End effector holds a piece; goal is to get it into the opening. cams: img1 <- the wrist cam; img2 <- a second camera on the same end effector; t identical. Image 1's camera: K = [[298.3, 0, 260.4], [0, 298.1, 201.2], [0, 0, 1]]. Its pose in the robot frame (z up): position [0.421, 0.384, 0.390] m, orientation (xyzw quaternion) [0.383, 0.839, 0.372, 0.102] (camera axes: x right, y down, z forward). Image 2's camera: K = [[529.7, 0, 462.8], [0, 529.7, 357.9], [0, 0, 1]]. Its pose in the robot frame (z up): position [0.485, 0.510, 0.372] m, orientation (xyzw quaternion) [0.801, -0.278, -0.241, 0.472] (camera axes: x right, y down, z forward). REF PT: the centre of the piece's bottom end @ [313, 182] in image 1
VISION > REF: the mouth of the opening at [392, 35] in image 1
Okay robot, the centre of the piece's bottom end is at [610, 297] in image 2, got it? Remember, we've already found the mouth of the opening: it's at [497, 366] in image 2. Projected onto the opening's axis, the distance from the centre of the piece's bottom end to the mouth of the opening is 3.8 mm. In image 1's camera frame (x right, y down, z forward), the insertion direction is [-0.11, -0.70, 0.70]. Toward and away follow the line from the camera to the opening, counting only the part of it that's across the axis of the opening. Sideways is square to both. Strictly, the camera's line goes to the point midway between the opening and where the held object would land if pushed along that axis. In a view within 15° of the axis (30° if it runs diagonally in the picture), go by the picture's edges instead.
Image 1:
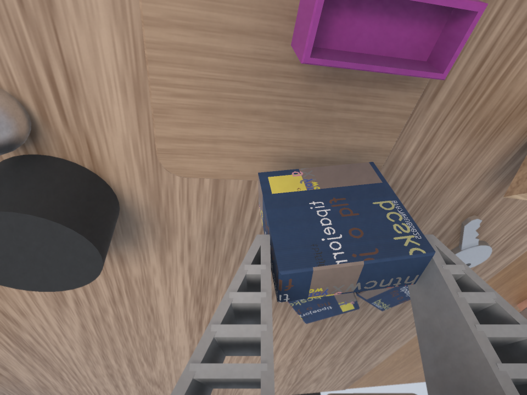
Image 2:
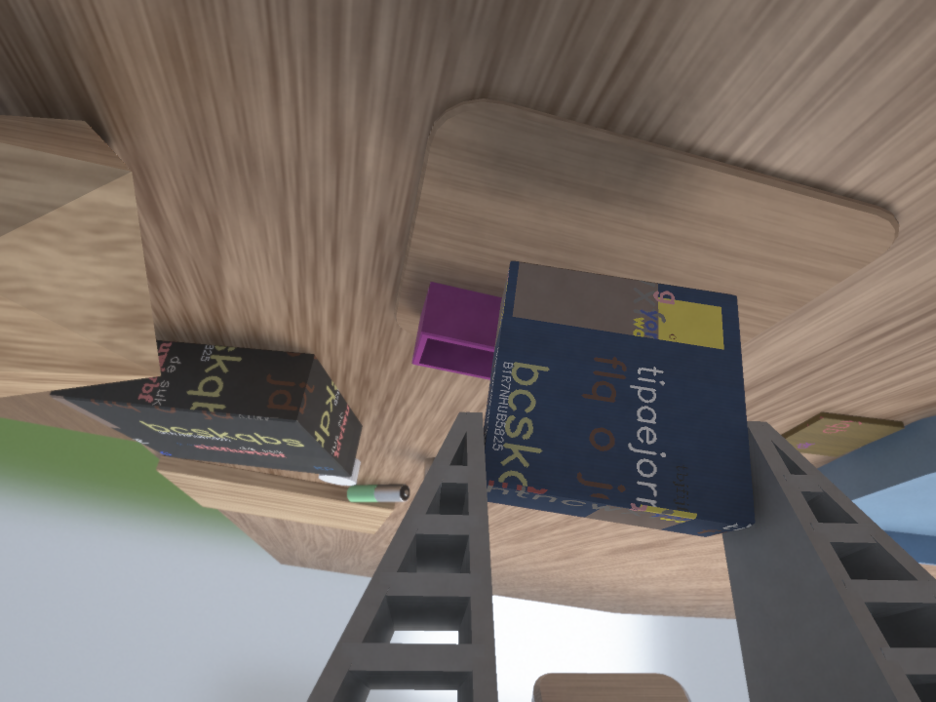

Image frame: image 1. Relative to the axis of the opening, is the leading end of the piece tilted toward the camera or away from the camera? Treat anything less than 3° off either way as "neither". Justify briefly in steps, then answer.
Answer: If it were straight, the piece would be seen about 44° from end-on
It's seen about 44° from end-on
Its rear end leans 44 - 44 = 0°
So: neither
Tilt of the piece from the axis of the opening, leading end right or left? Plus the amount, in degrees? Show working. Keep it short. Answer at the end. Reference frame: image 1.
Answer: Leading end at [313, 182]
30 mm back along its center line: [346, 262]
If it were straight, that would be at [343, 264]
The difference has a component of 4.1 px right
At about 4.13 px/mm, that's 4.1 / 4.13 = 1.0 mm
Its rear end leans asin(1.0 / 30) = 2° that way, so its leading end points left
So: 2° left
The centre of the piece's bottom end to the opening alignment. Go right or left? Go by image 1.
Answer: Right
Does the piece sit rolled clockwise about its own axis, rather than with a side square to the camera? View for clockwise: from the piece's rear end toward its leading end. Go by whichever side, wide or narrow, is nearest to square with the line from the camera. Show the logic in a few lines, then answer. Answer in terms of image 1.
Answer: Across its leading end, its midline runs from [259, 188] to [365, 177]
Square to the camera, that would run from [264, 203] to [366, 160]
So it's rolled about 23° clockwise
So: Yes
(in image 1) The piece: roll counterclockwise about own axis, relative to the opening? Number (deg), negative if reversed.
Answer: 9
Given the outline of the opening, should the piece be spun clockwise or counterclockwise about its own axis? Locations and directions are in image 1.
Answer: Clockwise
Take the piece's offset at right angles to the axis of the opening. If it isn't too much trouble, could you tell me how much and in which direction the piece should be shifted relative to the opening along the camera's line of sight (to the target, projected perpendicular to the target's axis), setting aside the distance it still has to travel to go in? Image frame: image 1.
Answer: 23.3 mm toward the camera
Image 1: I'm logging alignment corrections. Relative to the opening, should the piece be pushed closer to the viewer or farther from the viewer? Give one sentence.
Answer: It should be pushed closer to the viewer.
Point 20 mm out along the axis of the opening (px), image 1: [439, 69]
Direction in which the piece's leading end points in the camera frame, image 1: [-0.14, -0.68, 0.72]
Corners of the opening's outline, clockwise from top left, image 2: [427, 338], [581, 370], [558, 392], [418, 363]
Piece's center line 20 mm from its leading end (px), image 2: [606, 411]
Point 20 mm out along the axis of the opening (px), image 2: [488, 449]
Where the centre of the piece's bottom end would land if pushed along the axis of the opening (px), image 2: [610, 278]
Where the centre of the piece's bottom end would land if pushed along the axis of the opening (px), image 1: [310, 174]
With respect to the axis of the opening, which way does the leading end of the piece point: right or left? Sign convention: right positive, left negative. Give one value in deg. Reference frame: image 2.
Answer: 2
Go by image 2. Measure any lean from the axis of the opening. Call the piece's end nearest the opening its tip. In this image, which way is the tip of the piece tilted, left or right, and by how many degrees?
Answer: Right, 2 degrees
